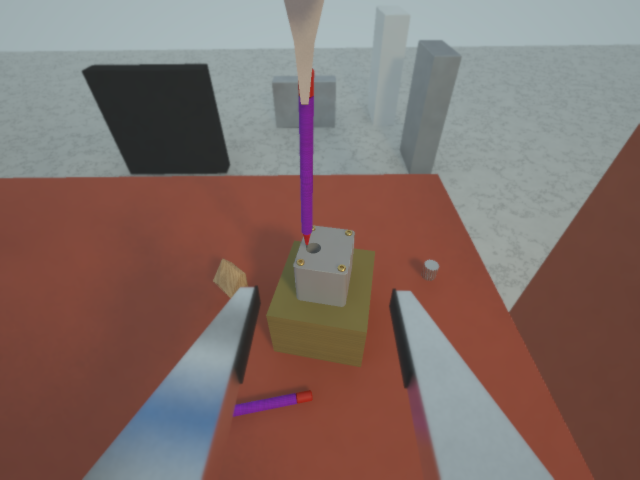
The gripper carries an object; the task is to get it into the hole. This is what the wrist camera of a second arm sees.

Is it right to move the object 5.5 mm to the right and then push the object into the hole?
Not yet. Tilt the object's tail end 4.2° away from the viewer, pivoting on its leading end. Then make that move, and push it straight in.
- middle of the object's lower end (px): [306, 247]
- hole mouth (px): [313, 248]
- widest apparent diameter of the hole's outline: 15 px
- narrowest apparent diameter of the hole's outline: 11 px
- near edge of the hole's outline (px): [313, 253]
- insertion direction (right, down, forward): [0.01, 0.73, 0.68]
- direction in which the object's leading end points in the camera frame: [-0.03, 0.68, 0.73]
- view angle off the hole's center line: 45.4°
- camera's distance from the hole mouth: 27.0 cm
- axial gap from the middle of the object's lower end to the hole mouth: 0.2 mm
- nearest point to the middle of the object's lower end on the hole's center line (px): [313, 247]
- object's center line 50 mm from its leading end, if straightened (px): [304, 199]
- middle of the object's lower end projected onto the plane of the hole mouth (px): [306, 248]
